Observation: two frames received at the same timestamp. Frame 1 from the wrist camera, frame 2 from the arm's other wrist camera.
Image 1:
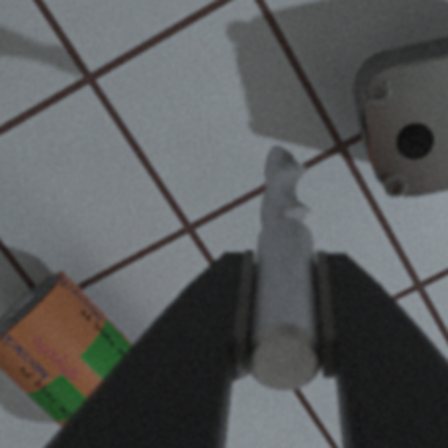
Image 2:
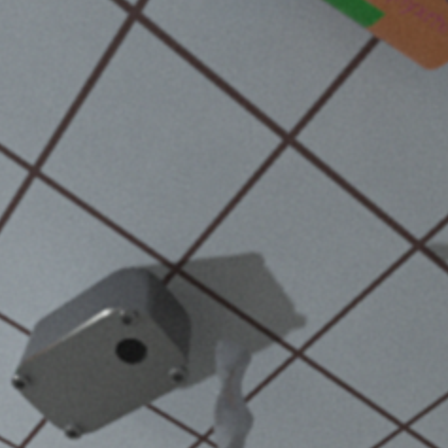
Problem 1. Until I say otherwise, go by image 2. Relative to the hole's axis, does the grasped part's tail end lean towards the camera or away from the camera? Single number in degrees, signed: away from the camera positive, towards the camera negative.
0
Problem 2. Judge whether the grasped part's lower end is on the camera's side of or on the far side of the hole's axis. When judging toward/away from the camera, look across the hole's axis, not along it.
Camera's side
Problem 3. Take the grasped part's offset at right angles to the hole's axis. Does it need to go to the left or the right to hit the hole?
left
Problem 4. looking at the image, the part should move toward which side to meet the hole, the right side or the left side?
the left side
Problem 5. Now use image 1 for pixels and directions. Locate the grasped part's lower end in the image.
(286,161)
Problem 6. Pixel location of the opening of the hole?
(415,141)
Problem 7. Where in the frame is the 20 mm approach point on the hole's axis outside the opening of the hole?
(428,163)
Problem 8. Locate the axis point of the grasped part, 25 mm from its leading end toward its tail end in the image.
(285,196)
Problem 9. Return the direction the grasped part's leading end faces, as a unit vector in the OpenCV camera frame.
[-0.03, -0.33, 0.94]
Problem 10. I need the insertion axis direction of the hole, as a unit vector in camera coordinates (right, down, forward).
[-0.03, -0.33, 0.94]
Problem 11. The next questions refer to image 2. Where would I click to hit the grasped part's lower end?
(233,349)
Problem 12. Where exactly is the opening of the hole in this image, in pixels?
(131,351)
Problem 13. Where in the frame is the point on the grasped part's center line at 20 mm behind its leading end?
(233,392)
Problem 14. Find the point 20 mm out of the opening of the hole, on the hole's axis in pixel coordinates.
(124,389)
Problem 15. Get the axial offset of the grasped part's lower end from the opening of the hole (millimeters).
17
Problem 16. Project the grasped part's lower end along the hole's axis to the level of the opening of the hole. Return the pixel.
(233,317)
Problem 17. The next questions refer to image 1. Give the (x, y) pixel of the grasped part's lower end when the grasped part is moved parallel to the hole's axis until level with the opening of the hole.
(286,142)
